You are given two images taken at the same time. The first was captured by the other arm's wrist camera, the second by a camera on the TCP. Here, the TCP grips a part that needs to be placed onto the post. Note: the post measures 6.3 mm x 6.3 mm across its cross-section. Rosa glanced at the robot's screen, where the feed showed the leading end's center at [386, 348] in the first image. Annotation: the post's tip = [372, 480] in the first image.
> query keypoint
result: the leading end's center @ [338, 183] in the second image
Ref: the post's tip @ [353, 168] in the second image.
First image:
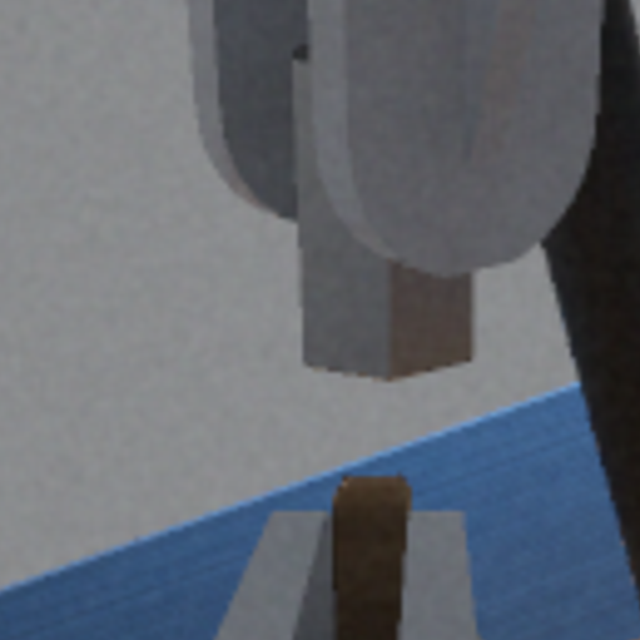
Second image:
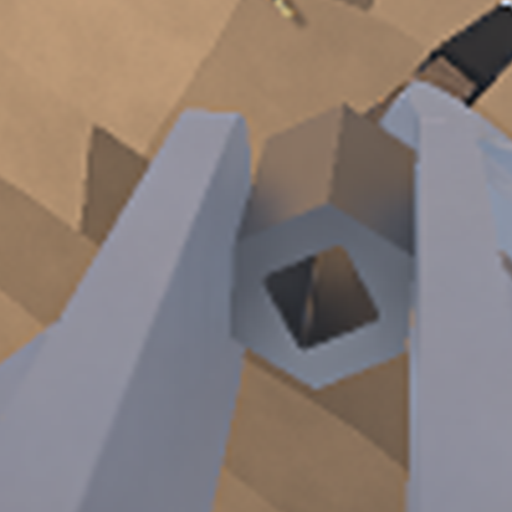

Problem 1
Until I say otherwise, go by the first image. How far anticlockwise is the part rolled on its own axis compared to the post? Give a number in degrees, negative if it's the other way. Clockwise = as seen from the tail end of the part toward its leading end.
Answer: -25.8

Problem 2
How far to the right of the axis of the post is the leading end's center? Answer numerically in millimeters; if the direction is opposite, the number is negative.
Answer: 1.2

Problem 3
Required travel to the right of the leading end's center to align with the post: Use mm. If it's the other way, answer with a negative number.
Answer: -1.2

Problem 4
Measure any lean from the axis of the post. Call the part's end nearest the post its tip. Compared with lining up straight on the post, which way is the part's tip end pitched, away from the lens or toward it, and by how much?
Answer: Away from the lens, 13.1°

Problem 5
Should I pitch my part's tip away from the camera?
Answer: No.
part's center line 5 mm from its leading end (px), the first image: [385, 289]
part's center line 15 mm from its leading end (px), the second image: [328, 249]
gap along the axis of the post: 11.0 mm
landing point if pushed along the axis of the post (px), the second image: [363, 160]
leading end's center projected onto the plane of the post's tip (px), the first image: [387, 481]

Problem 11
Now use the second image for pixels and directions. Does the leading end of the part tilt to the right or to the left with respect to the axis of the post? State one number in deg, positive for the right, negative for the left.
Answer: -9.9

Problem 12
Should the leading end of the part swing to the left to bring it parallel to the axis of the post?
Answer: no
